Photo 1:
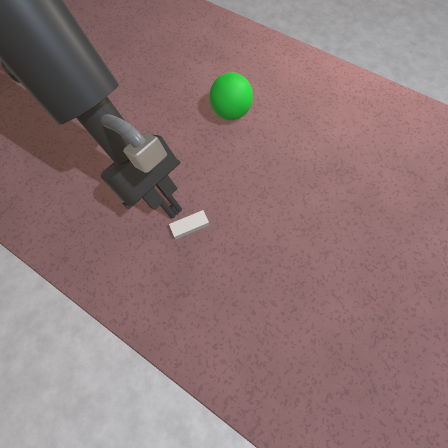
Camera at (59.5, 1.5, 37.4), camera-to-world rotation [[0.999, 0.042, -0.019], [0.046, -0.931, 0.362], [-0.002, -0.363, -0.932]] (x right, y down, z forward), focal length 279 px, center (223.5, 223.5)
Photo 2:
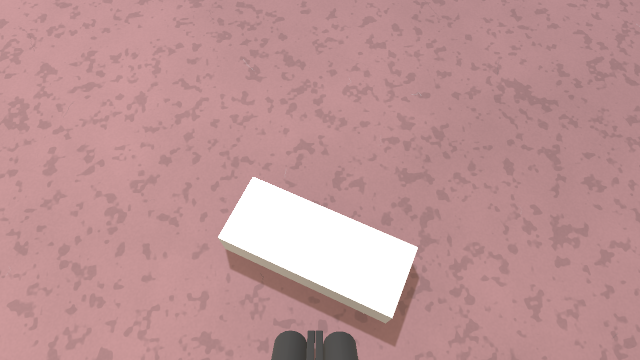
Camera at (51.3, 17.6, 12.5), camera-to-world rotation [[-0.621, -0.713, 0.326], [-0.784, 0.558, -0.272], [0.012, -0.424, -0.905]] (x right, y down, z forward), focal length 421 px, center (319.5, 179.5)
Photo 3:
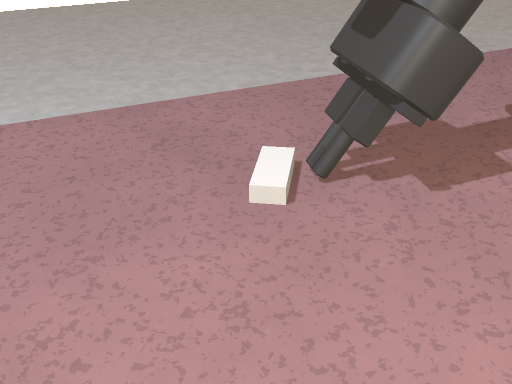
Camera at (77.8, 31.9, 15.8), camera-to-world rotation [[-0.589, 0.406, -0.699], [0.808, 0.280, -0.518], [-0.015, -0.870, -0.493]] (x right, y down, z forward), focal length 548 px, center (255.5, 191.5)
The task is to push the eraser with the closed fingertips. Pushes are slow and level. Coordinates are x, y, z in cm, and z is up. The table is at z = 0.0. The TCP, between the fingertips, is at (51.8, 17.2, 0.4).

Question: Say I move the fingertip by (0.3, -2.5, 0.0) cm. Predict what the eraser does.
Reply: It slides, and turns counterclockwise by about 25° (seen from above).

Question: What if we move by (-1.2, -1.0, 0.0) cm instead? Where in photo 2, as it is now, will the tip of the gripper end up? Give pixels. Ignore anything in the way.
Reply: (373, 357)

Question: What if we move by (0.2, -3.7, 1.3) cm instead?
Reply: (420, 243)
